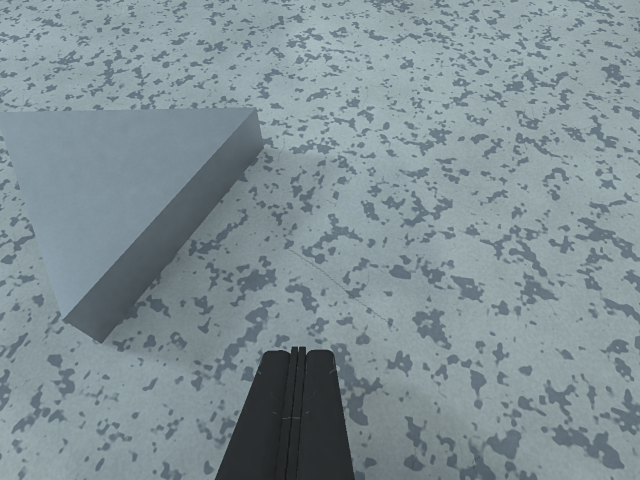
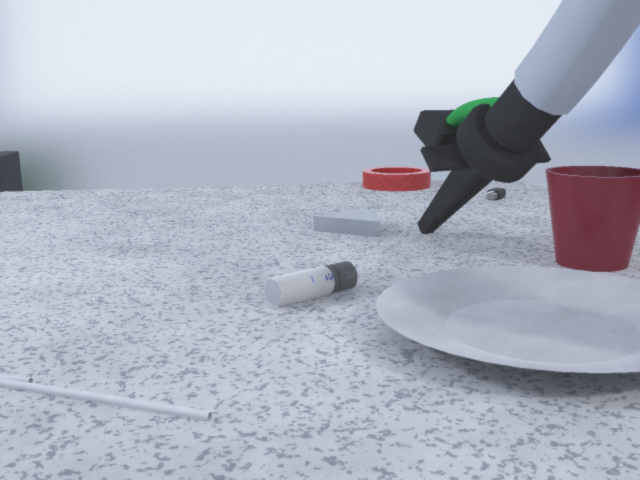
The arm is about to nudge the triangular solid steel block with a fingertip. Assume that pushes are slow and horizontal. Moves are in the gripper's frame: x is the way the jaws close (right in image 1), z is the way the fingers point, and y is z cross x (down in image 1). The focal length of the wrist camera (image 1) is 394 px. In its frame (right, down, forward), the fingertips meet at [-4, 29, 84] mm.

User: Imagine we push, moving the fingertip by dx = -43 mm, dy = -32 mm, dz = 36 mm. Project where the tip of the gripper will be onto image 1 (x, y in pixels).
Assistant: [147, 198]

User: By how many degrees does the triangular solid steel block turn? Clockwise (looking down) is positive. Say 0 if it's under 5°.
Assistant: 0
